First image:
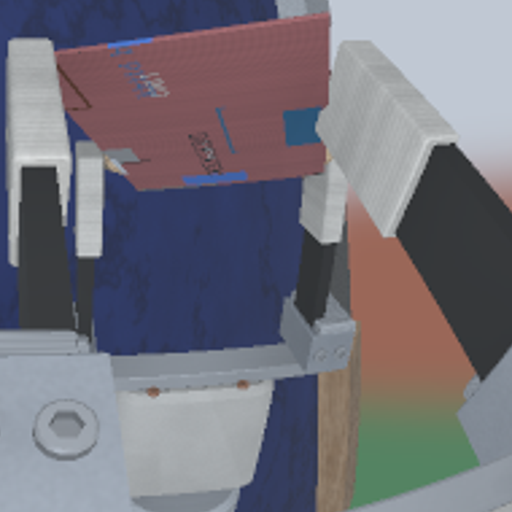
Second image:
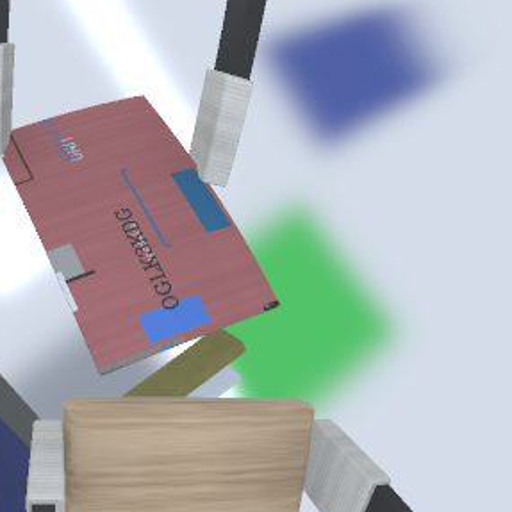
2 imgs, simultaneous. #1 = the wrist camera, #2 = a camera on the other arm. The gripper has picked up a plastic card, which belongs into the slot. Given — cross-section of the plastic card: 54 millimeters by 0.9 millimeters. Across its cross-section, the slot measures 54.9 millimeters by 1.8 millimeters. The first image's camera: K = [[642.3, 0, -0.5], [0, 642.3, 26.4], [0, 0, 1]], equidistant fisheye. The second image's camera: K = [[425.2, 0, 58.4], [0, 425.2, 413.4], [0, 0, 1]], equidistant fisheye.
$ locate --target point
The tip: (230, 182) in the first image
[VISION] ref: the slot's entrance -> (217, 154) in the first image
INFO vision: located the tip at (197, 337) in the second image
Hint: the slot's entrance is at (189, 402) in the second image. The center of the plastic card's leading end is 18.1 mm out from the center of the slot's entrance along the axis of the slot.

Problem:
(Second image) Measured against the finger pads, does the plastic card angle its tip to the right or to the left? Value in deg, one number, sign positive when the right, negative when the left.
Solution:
26.2

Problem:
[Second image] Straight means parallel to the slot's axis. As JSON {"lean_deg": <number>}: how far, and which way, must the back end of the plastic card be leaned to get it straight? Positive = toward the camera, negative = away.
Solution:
{"lean_deg": 12.9}

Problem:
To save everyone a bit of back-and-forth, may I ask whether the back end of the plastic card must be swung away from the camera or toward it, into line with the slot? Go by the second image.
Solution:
Toward

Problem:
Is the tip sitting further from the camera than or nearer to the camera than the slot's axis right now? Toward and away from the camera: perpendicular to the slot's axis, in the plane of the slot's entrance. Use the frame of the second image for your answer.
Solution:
Nearer

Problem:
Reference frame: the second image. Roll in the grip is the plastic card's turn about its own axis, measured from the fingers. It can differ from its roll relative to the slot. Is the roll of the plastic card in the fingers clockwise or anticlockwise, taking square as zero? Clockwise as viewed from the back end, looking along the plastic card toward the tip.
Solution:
Clockwise

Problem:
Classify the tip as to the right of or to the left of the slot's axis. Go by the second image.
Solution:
Right
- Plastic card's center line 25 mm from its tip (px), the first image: (218, 154)
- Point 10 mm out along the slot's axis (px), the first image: (226, 154)
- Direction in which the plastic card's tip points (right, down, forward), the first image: [0.43, 0.49, 0.76]
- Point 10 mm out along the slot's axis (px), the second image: (191, 366)
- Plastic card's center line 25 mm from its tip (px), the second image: (156, 255)
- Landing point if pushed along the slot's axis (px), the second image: (194, 407)
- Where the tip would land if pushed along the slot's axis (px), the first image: (214, 179)
